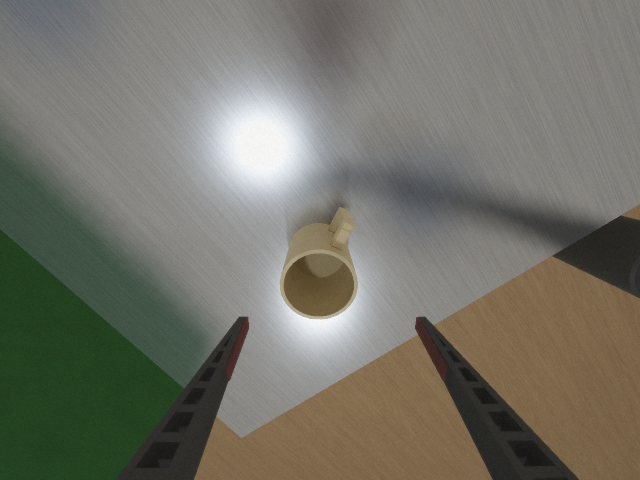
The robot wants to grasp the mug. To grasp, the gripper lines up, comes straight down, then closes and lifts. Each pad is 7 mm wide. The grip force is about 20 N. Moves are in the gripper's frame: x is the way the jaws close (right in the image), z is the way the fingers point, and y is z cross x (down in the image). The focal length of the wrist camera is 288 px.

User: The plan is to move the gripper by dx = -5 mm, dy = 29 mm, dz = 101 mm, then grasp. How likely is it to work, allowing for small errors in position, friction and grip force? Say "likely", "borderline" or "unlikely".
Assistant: unlikely

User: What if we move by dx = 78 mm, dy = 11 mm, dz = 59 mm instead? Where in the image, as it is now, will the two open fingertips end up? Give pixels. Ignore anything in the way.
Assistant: (375, 288) and (493, 288)

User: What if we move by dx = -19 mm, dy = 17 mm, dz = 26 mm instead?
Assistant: (229, 320) and (368, 321)
